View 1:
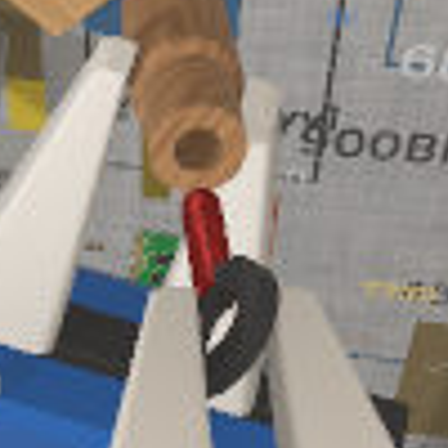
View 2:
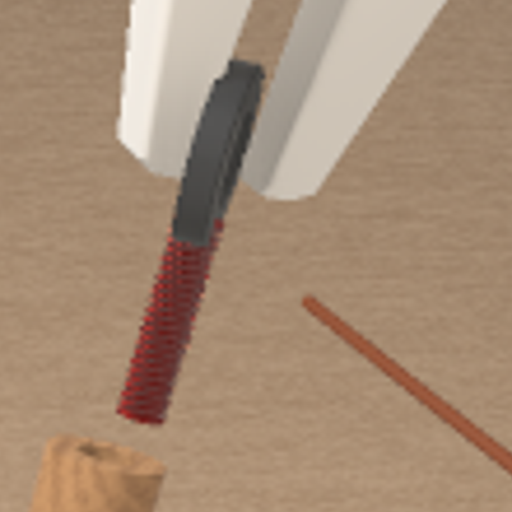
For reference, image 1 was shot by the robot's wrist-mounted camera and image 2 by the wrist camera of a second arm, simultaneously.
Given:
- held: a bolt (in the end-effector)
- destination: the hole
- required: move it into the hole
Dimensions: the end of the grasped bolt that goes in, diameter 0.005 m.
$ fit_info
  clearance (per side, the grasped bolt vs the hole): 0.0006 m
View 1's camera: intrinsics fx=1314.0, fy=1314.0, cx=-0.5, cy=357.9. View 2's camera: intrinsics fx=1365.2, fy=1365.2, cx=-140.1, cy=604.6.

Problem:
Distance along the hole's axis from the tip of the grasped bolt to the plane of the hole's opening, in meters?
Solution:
0.0052 m
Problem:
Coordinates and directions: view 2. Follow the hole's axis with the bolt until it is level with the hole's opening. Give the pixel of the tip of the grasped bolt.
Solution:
(125, 469)
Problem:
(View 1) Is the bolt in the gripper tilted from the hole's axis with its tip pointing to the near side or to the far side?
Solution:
near side
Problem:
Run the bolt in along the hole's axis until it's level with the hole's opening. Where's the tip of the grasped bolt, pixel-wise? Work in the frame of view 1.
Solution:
(196, 182)
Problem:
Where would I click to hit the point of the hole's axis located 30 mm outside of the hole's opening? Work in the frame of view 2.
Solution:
(190, 144)
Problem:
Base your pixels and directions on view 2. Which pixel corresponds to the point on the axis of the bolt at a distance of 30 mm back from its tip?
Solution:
(238, 89)
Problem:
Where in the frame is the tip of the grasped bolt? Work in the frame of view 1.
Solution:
(200, 203)
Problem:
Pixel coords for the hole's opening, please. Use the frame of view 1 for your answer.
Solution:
(198, 149)
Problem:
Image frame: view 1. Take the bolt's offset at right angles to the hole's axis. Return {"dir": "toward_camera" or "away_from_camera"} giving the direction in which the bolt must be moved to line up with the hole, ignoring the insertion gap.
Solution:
{"dir": "toward_camera"}
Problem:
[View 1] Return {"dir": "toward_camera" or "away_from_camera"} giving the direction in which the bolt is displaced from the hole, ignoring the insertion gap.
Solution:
{"dir": "away_from_camera"}
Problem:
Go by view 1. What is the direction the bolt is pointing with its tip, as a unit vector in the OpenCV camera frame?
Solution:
[0.02, -0.64, 0.77]
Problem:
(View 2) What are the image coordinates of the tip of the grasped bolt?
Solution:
(139, 417)
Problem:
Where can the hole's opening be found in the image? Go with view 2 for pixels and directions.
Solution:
(106, 454)
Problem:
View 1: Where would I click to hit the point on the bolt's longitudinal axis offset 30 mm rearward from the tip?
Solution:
(227, 361)
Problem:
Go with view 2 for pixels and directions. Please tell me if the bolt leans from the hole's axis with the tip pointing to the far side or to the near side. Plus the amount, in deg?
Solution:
far side, 2°
